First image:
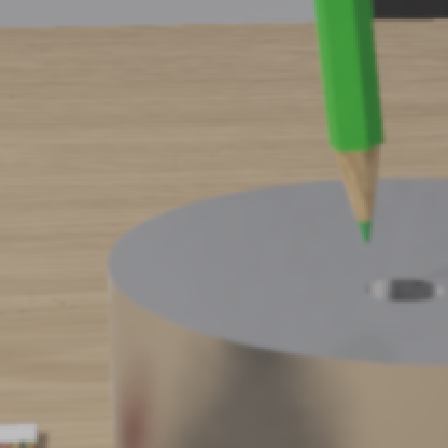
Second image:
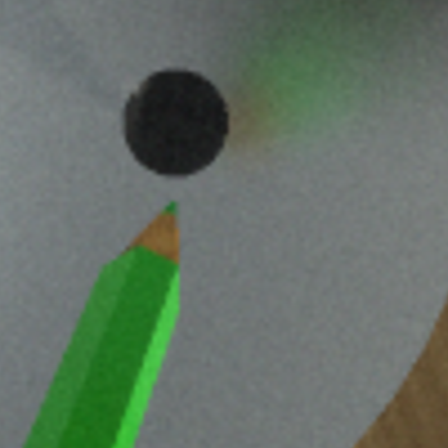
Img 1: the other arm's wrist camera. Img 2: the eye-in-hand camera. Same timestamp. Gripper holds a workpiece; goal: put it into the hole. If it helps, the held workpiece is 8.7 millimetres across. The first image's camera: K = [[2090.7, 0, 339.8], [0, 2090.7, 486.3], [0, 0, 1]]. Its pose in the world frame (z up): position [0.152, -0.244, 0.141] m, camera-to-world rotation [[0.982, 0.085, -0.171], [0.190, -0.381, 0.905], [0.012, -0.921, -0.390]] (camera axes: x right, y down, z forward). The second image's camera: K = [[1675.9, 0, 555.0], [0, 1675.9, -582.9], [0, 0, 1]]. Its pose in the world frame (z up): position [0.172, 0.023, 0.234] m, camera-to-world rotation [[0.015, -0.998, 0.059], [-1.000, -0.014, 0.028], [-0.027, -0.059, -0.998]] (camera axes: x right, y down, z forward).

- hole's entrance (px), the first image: [404, 290]
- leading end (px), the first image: [367, 242]
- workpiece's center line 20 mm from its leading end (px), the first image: [354, 118]
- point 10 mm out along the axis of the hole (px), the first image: [405, 229]
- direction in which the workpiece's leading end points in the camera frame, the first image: [0.10, 0.90, 0.42]
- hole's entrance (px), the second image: [175, 122]
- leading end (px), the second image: [173, 204]
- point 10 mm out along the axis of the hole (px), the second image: [152, 156]
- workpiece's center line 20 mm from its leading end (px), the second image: [131, 311]
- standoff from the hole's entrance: 8.0 mm
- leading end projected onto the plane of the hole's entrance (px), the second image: [191, 175]
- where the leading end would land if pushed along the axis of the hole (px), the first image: [366, 291]

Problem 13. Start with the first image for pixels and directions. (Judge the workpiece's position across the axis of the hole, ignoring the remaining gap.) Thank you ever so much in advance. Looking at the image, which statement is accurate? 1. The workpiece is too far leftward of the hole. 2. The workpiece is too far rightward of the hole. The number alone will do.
1

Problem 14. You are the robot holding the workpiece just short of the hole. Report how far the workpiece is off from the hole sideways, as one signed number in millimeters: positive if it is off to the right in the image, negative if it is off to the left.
-6.1 mm

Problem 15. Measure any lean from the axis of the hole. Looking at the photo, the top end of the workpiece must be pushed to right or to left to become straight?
right

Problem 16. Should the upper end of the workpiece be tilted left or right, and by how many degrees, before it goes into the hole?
Right, 7 degrees

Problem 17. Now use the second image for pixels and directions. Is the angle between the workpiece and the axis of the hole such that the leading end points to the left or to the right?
left

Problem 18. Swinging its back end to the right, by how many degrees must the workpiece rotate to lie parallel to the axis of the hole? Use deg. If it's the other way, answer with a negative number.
-3
